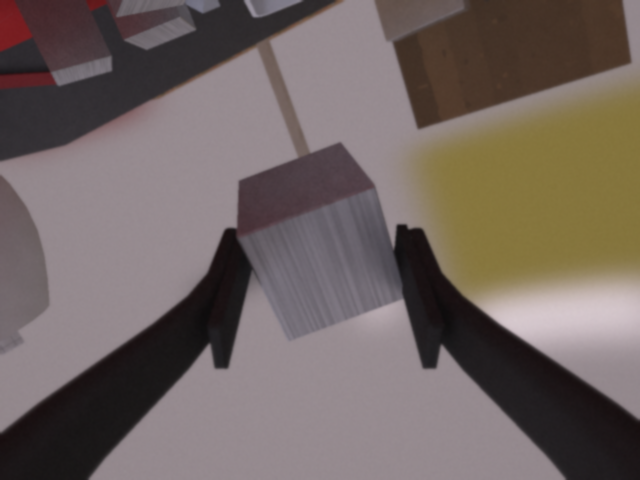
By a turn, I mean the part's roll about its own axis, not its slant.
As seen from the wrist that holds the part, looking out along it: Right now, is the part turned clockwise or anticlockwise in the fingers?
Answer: anticlockwise
